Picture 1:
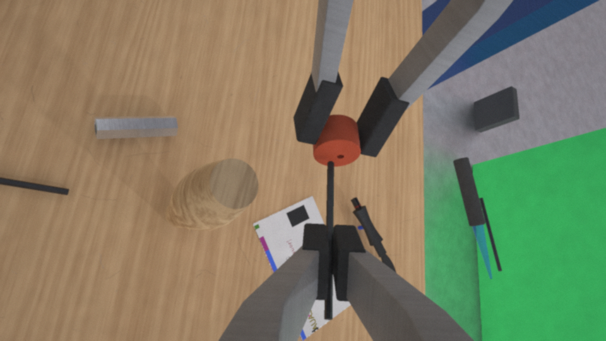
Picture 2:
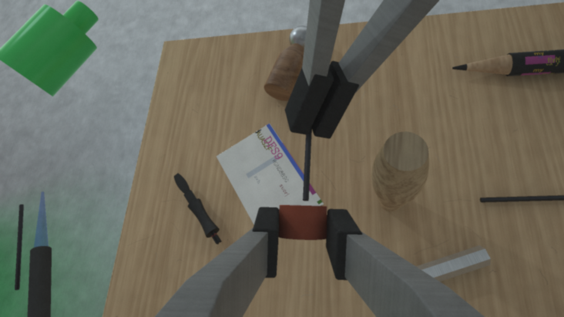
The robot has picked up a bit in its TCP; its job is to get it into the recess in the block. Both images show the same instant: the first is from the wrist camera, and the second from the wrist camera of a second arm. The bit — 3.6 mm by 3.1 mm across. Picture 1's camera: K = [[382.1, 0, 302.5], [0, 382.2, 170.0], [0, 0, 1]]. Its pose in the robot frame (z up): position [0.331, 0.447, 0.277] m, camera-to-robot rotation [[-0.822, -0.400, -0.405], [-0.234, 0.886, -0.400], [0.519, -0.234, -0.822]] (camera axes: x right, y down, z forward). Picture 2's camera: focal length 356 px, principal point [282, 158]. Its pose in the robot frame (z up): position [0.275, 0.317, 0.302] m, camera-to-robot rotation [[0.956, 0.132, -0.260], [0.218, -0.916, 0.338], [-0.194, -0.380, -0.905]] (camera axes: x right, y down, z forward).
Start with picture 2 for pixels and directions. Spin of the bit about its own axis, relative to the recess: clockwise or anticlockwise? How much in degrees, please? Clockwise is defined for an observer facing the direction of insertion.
Can't tell exactly from this view: probably between 6 degrees clockwise and 42 degrees anticlockwise. A closer look or another angle would help.
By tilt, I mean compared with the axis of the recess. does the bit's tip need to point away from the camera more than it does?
yes
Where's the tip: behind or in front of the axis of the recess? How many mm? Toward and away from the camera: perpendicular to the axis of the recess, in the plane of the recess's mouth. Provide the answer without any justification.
Behind, 3 mm
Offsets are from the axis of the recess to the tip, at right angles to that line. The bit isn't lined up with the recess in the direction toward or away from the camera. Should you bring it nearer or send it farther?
Nearer
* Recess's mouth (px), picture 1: [340, 156]
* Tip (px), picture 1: [330, 162]
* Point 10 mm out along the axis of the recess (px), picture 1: [341, 173]
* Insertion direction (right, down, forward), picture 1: [-0.02, -0.85, 0.53]
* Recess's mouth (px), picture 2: [297, 205]
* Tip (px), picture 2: [305, 200]
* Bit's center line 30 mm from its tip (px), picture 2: [308, 145]
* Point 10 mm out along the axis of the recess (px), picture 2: [297, 185]
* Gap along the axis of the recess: 2 mm
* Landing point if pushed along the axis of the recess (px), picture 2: [305, 205]
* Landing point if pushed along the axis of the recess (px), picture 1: [330, 158]
